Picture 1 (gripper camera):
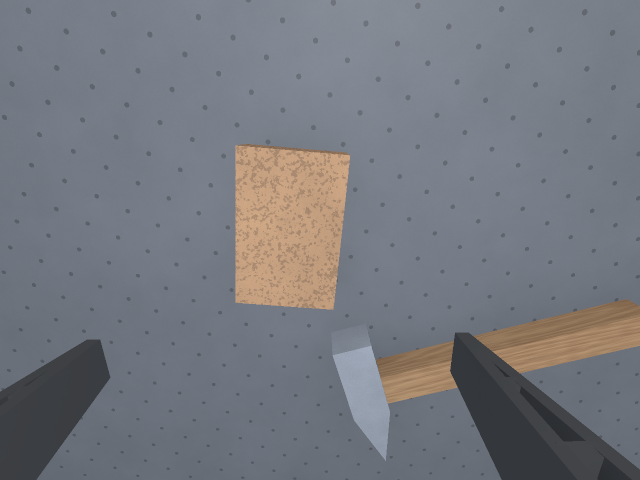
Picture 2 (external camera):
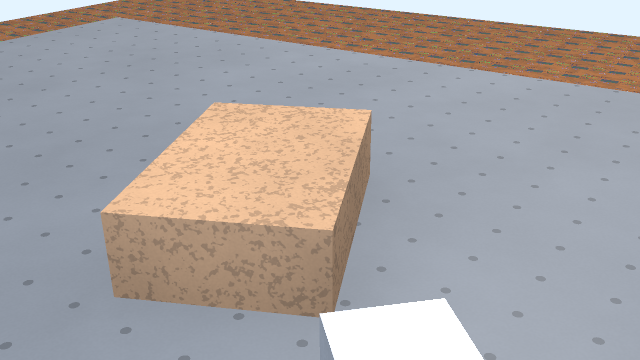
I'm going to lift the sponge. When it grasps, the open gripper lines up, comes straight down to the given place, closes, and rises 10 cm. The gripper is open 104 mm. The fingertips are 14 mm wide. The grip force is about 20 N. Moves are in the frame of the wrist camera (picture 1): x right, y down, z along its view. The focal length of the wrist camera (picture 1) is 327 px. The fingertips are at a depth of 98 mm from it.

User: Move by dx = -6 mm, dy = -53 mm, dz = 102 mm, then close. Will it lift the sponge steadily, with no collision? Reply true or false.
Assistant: true

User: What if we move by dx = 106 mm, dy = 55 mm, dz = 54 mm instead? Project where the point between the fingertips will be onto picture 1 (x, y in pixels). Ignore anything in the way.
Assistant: (520, 431)

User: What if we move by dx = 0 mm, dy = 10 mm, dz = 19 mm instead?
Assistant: (285, 365)
